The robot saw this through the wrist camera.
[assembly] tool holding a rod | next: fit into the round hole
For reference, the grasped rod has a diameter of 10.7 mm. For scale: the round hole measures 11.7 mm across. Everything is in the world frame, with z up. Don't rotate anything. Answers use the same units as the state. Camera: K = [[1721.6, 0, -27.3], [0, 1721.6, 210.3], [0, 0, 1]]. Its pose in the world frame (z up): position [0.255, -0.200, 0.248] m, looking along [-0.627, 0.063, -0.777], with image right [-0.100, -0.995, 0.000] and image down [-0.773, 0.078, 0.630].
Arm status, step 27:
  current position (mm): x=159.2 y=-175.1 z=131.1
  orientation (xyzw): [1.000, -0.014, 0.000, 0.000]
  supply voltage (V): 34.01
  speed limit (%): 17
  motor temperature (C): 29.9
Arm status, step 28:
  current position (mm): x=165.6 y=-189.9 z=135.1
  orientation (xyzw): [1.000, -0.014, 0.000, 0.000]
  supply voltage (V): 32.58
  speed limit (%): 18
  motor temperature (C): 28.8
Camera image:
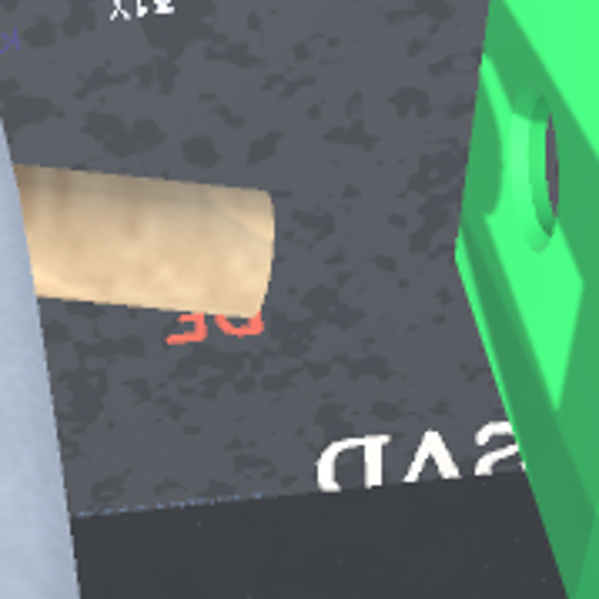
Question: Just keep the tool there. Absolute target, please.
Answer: x=165.6 y=-189.9 z=135.1
